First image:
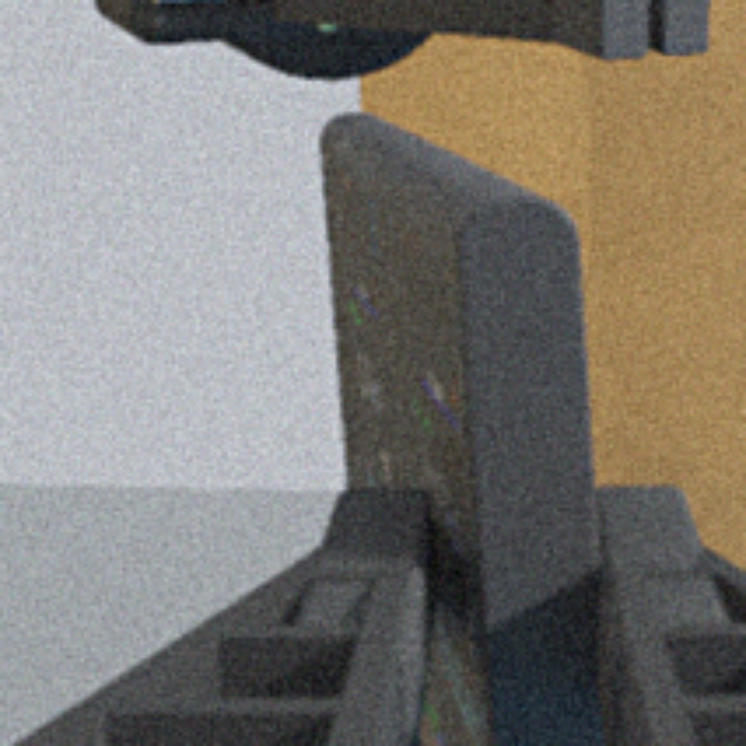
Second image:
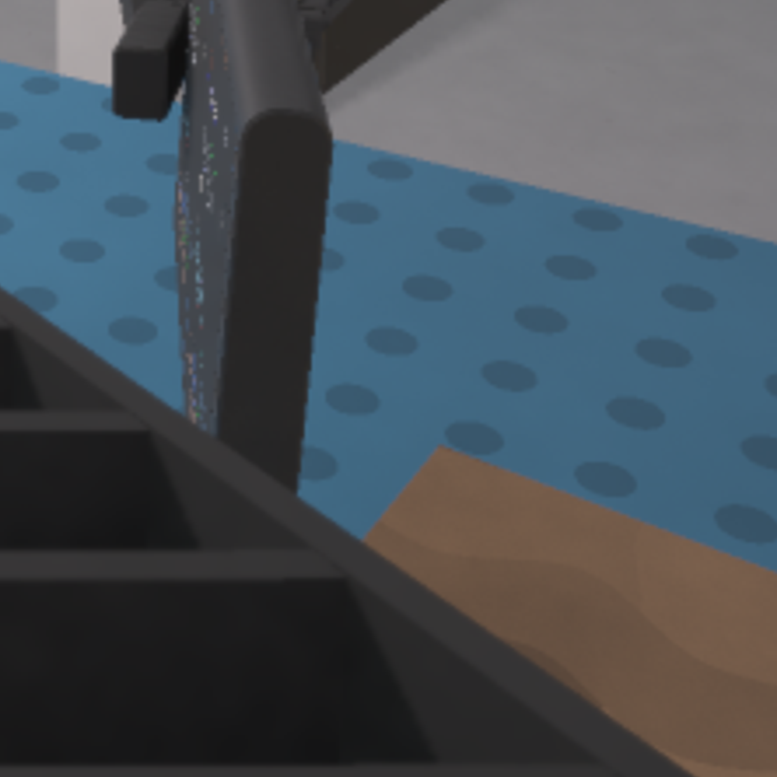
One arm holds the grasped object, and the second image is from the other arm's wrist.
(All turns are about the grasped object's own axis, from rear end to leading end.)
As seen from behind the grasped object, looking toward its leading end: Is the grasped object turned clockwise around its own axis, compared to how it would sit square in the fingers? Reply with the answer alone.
no
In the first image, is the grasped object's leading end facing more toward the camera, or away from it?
away
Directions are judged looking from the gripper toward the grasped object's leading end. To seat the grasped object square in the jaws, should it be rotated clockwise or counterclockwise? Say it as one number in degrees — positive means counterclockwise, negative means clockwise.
-3
